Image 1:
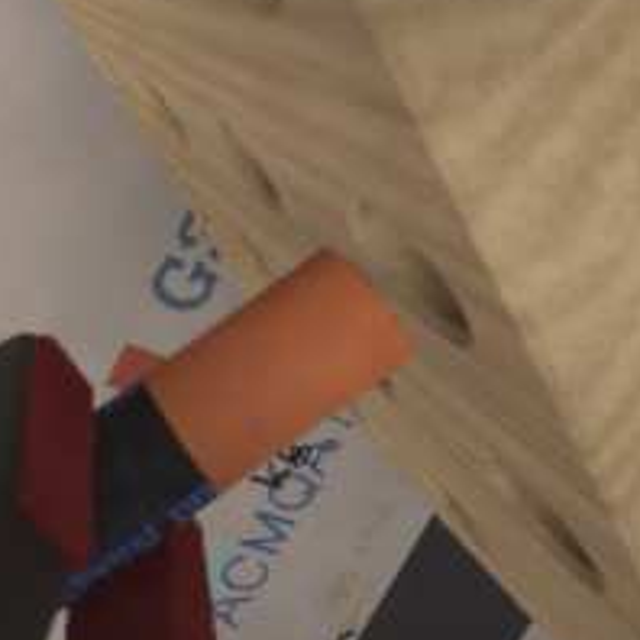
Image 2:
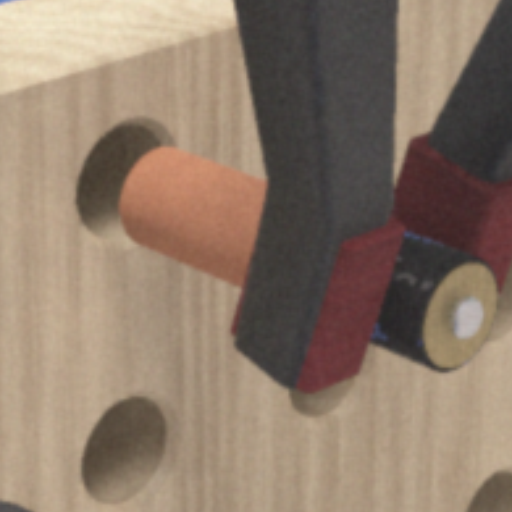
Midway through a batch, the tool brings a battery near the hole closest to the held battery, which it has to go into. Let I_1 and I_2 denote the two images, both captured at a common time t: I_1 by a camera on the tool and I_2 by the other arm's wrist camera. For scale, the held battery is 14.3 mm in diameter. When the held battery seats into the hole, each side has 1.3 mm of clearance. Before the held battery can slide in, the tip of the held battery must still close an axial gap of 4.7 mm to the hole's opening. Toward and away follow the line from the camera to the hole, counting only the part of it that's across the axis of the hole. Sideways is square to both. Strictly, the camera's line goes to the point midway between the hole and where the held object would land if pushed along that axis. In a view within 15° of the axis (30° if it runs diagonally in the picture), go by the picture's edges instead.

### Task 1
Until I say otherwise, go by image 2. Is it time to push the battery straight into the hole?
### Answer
Yes. It's lined up and straight, so push it straight in.
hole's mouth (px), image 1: (403, 271)
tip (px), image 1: (367, 299)
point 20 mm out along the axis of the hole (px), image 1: (250, 380)
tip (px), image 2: (156, 196)
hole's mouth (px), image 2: (128, 184)
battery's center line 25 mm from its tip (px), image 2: (296, 251)
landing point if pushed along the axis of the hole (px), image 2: (132, 186)
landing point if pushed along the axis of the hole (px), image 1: (403, 274)
